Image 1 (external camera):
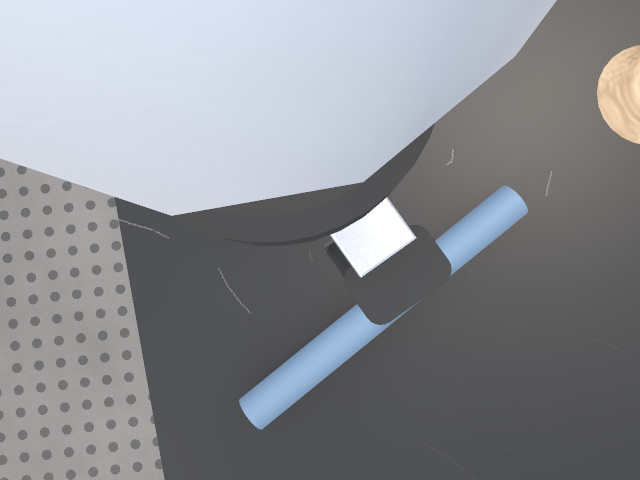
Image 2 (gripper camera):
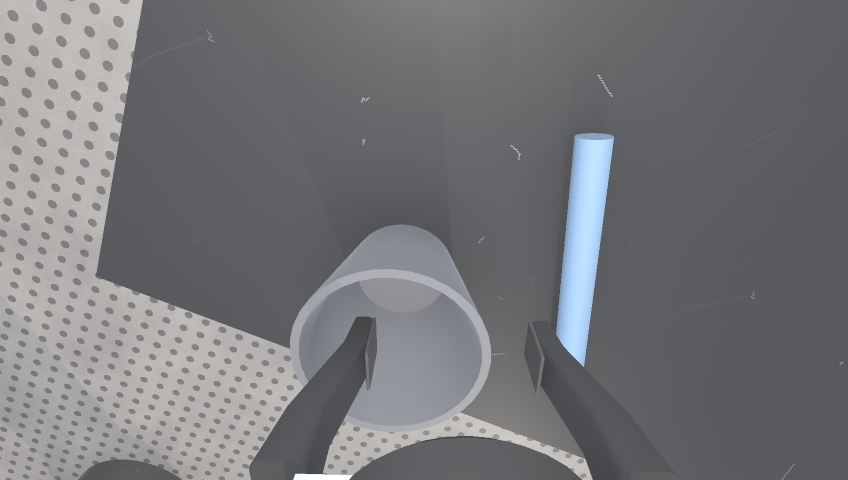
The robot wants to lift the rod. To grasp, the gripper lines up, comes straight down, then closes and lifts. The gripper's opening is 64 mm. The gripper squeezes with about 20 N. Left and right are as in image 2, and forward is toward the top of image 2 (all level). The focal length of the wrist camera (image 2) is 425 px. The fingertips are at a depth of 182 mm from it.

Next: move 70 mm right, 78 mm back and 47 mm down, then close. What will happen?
It's held firmly, and lifts cleanly.

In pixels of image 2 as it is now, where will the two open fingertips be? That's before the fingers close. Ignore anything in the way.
(508, 394) and (615, 397)
